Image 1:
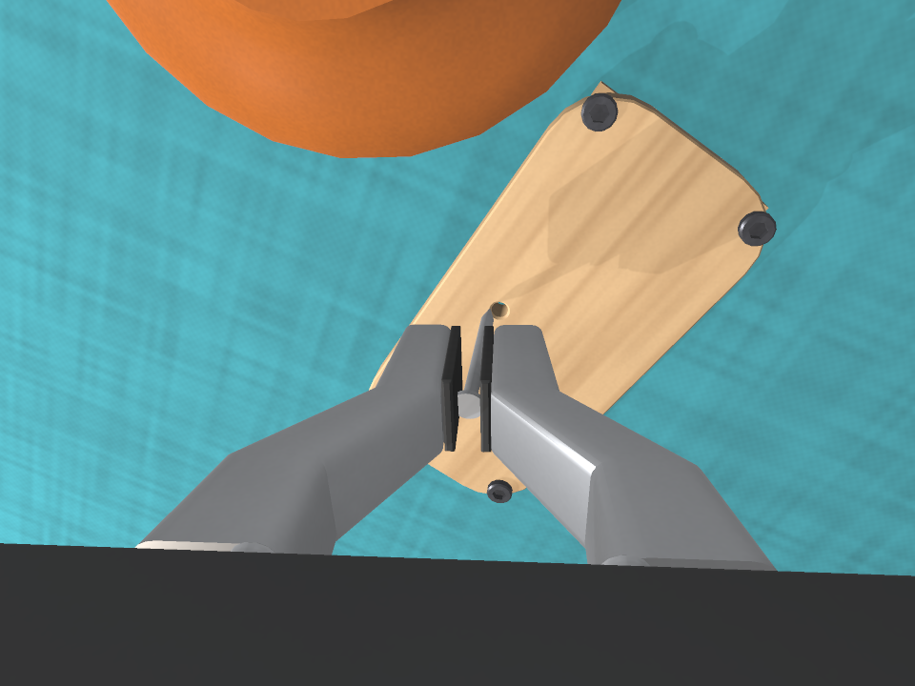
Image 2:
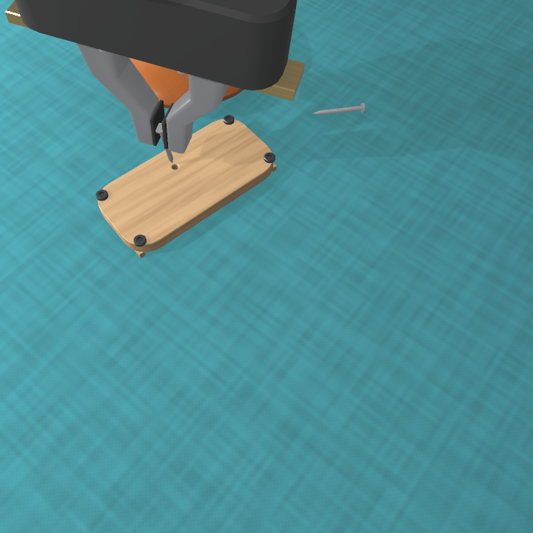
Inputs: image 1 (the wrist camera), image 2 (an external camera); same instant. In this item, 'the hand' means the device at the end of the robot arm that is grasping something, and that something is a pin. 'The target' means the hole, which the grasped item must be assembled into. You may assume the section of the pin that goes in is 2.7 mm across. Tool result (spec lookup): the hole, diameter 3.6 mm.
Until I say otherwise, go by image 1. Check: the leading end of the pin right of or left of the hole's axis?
left
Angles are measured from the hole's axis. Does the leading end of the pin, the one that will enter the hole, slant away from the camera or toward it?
toward
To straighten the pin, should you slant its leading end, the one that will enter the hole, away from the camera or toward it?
away
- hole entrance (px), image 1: (499,310)
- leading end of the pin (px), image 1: (489,309)
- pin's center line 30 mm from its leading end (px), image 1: (468,402)
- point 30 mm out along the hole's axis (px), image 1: (480,385)
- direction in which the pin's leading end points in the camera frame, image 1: [0.16, -0.59, 0.79]
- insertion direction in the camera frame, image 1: [0.17, -0.48, 0.86]
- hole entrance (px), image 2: (175,166)
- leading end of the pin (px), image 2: (172,162)
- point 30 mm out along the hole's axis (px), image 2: (166,127)
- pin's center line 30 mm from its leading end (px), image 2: (160,128)
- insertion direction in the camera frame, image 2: [0.01, 0.49, 0.87]
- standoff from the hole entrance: 1.7 mm
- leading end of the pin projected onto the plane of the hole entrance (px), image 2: (172,164)
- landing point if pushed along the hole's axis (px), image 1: (490,306)
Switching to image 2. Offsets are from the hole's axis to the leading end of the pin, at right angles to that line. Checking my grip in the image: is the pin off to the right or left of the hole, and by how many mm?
Left, 1.1 mm
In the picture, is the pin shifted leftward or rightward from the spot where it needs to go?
It's shifted leftward.
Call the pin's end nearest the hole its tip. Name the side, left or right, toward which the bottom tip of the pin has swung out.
right
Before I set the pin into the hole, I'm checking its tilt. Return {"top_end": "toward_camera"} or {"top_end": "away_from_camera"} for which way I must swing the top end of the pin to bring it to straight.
{"top_end": "away_from_camera"}
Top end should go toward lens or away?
away
